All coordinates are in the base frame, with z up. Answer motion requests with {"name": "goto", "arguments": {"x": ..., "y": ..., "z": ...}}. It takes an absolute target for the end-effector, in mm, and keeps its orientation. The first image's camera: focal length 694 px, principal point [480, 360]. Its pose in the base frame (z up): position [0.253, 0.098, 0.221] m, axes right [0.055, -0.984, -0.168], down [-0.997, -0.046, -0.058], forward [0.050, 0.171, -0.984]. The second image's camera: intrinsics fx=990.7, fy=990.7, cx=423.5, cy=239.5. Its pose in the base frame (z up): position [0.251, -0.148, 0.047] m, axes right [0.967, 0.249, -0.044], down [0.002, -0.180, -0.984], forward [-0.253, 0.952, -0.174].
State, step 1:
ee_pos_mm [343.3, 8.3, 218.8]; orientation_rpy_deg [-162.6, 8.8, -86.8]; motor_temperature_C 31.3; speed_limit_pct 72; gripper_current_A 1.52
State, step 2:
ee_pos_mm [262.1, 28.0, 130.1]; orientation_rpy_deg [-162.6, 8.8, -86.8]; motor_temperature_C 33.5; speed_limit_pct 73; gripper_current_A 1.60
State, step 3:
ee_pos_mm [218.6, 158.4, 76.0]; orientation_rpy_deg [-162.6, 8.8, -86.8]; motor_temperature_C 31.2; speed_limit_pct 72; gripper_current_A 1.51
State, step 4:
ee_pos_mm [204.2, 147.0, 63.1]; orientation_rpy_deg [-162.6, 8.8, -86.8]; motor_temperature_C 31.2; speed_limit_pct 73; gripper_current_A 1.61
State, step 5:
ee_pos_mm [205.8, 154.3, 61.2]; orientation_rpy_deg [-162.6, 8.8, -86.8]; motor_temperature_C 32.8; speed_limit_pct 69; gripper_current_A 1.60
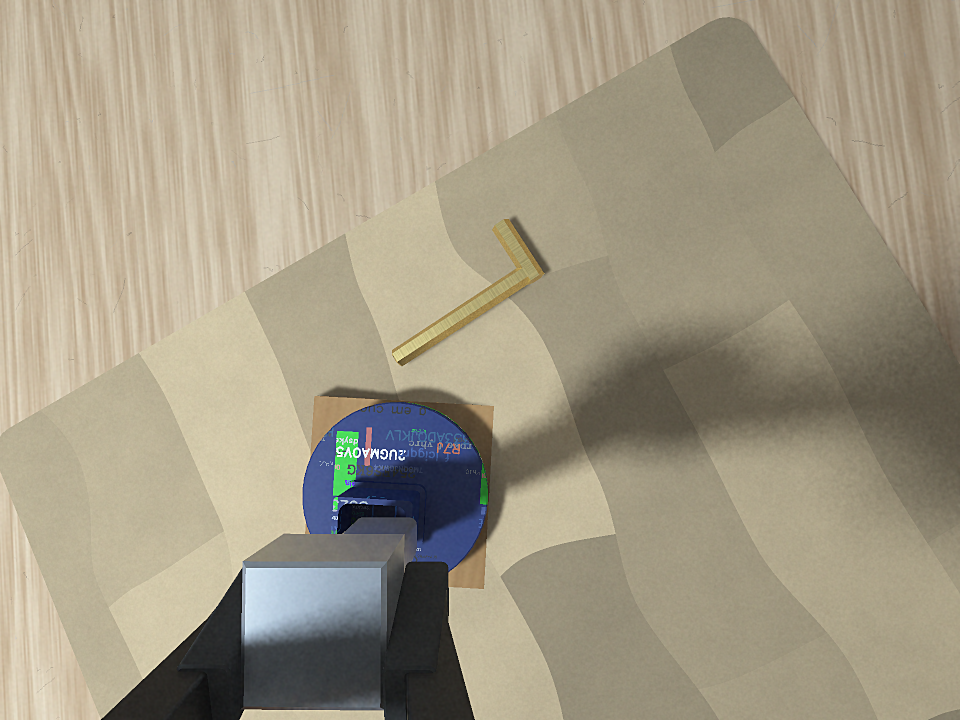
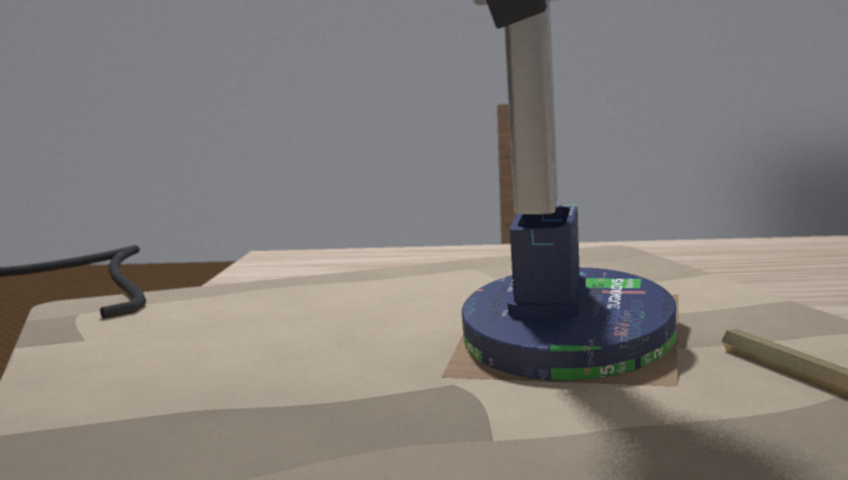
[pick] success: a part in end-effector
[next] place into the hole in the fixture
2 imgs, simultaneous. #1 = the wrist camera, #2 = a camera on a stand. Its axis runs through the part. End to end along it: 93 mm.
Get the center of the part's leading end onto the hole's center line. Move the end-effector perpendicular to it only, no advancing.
{"name": "goto", "arguments": {"x": 207.3, "y": 160.2, "z": 62.1}}

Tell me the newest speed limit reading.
69%
